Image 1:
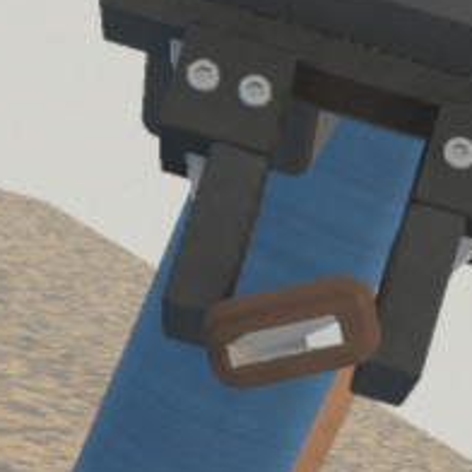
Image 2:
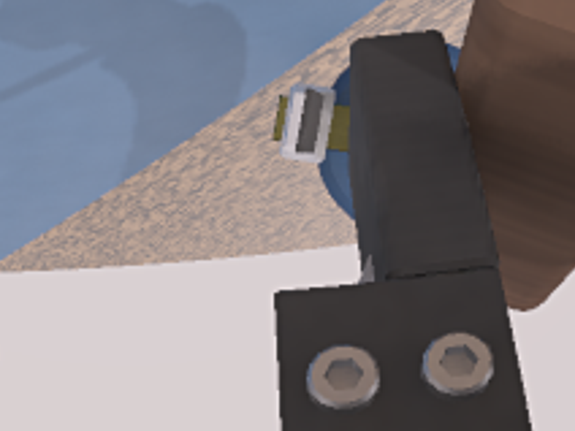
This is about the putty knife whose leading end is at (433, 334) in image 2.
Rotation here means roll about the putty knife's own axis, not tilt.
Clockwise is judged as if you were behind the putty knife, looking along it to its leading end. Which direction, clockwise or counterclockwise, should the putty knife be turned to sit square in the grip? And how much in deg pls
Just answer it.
29° counterclockwise
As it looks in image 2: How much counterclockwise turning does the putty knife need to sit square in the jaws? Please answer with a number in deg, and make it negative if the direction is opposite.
29
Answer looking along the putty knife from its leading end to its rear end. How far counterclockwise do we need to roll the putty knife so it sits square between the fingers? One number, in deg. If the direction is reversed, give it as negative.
-29
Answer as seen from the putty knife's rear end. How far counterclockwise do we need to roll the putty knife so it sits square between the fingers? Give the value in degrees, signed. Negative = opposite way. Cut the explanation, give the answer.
29
